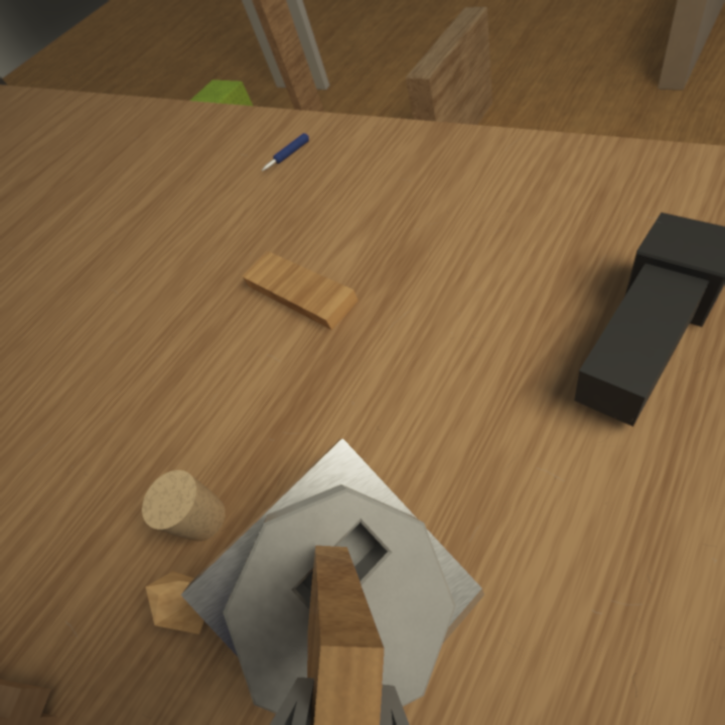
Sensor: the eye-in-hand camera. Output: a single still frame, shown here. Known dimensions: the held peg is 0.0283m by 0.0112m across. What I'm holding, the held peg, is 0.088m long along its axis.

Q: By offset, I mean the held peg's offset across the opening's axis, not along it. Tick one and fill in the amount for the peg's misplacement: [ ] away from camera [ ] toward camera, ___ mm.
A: Away from camera, 3.3 mm
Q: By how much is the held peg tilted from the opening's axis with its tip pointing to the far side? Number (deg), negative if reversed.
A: 1
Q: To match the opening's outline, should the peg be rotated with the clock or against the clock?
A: with
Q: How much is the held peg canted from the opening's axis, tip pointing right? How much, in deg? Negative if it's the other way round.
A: 2
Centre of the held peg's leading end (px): (327, 588)
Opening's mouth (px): (342, 570)
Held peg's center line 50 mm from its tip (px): (335, 646)
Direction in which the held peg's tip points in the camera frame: [-0.11, 0.17, 0.98]
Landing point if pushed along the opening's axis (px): (327, 587)
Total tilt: 2°
